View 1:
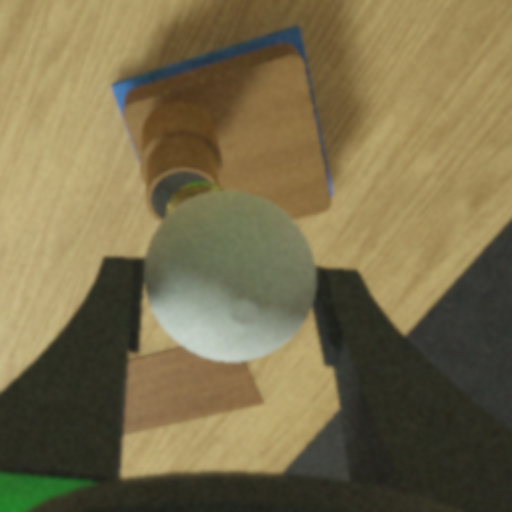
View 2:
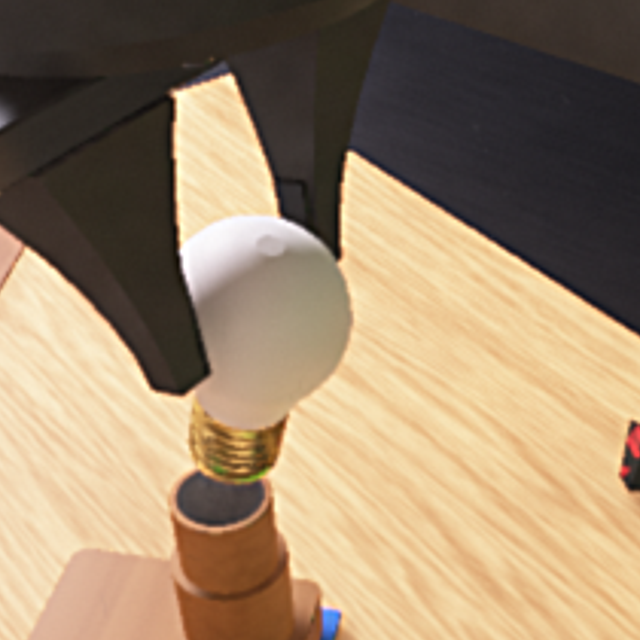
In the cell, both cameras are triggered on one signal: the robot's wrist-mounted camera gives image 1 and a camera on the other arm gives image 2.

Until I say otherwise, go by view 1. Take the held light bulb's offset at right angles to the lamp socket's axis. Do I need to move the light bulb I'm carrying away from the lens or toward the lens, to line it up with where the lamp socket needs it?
I need to move it away from the lens.

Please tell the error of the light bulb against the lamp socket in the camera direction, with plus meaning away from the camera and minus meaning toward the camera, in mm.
-6.9 mm

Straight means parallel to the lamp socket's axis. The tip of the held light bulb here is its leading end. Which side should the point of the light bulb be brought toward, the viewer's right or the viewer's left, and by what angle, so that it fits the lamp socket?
The viewer's right, 5.0°

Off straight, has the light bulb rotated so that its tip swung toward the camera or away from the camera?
Away from the camera

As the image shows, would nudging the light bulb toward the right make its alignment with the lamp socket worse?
Yes
